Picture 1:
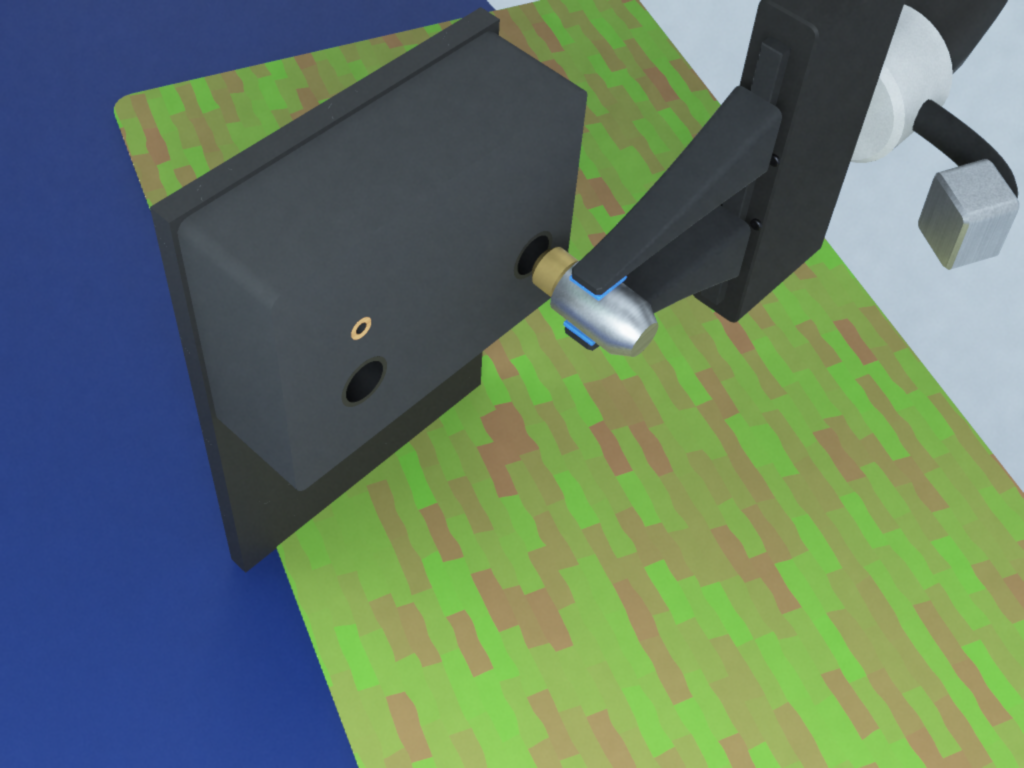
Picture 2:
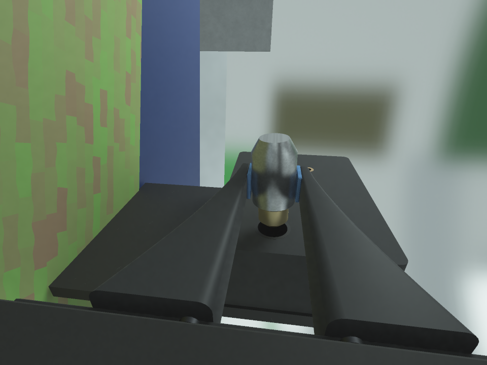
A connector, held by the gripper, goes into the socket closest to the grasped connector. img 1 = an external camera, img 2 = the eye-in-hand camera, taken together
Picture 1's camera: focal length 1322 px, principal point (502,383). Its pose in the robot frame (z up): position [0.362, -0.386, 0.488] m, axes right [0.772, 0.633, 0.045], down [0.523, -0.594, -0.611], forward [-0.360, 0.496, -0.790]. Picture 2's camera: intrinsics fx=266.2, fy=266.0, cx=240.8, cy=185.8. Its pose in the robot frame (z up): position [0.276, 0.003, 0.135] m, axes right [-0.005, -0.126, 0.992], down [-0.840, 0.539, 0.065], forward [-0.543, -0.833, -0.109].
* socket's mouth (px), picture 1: (533,255)
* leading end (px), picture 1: (542,262)
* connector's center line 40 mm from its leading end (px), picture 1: (626,325)
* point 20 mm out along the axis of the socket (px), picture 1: (574,284)
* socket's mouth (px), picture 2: (272,227)
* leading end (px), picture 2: (273,220)
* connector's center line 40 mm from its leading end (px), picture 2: (274,154)
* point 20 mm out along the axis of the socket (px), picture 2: (274,197)
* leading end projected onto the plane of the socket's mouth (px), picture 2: (272,227)
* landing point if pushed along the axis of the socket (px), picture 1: (533,255)
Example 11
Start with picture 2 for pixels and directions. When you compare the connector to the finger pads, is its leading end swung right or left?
right
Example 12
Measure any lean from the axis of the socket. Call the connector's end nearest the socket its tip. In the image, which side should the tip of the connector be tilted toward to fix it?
Left
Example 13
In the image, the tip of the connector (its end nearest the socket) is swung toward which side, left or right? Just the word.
right
